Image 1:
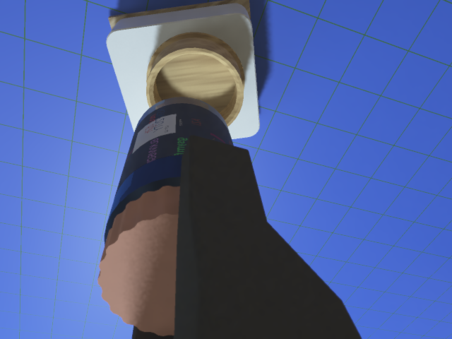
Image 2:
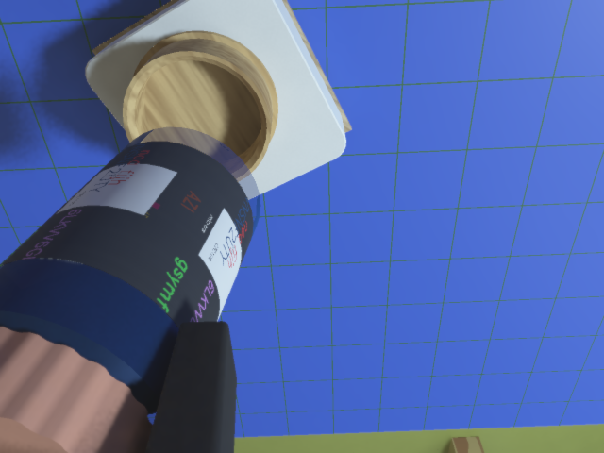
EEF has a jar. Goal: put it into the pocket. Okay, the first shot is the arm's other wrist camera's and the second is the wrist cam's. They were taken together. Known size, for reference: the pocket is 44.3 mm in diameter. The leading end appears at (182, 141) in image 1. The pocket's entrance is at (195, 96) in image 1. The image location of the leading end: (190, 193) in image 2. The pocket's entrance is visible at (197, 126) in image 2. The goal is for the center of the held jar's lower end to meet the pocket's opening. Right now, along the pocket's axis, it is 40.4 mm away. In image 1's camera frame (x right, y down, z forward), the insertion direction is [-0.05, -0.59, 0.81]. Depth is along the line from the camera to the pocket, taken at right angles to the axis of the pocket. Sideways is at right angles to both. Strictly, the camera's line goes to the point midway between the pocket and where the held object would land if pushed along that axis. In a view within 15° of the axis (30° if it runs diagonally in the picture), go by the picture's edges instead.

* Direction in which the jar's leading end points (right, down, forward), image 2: [0.15, -0.55, 0.82]
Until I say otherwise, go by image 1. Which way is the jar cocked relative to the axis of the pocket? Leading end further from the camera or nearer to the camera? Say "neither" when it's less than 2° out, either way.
Further
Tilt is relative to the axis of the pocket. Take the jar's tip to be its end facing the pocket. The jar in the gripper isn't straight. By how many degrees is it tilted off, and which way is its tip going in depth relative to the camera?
9°, tip away from the camera
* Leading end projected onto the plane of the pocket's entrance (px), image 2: (210, 135)
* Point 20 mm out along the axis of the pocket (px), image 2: (187, 151)
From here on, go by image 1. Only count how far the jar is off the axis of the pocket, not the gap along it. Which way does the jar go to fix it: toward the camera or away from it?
Toward the camera, 3 mm.
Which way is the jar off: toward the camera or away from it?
Away from the camera, 3 mm.
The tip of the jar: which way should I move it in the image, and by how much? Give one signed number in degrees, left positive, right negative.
-2°
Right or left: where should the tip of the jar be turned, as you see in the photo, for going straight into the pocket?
right
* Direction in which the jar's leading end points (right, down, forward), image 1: [-0.11, -0.46, 0.88]
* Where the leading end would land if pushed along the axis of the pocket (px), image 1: (186, 101)
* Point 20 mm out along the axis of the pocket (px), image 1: (194, 114)
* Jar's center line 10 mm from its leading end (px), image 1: (182, 151)
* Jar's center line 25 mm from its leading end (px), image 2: (155, 244)
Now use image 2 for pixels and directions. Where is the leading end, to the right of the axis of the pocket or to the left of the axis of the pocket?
Right
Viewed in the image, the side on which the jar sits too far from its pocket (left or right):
Right
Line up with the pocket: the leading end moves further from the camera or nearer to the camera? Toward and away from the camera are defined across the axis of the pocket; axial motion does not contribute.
Nearer
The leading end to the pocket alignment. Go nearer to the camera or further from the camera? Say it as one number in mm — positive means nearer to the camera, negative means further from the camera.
1
